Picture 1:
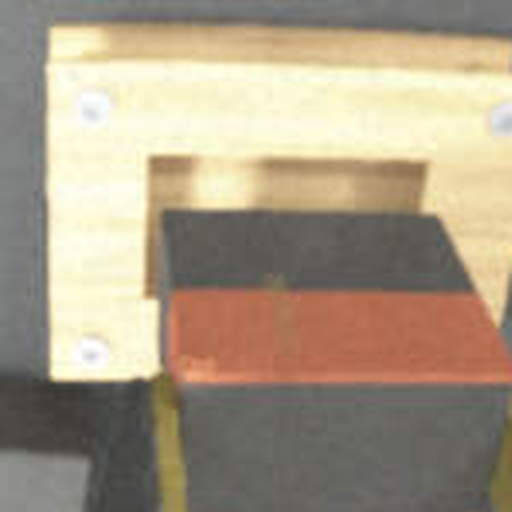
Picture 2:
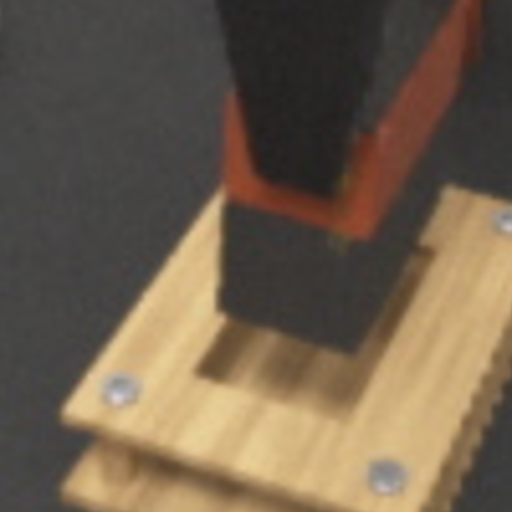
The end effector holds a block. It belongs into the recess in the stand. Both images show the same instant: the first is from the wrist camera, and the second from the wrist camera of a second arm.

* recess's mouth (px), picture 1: (284,230)
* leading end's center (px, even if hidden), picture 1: (294,275)
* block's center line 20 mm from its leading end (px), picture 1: (319,365)
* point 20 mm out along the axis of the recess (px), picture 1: (307,308)
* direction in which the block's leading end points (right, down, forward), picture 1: [0.00, -0.60, 0.80]
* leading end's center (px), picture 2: (333,256)
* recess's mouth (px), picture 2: (320,309)
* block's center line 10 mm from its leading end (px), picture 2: (339,198)
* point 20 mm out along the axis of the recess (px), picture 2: (329,194)
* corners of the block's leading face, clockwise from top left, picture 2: (316,167), (437,203), (353,357), (220,314)
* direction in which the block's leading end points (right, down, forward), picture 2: [-0.09, 0.87, 0.48]
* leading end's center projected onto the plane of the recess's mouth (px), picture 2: (329,311)
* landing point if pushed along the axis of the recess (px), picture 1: (283,238)
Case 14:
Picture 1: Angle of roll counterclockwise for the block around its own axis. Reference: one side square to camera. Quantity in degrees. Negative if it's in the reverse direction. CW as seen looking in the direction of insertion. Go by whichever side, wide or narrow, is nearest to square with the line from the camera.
-19
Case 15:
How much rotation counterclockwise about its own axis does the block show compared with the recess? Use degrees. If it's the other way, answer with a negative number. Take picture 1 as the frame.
0
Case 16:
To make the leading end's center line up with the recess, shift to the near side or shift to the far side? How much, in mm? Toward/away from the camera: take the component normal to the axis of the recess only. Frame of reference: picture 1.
near side, 1.2 mm
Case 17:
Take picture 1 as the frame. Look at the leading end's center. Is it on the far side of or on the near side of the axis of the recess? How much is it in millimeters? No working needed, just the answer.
far side, 1.2 mm
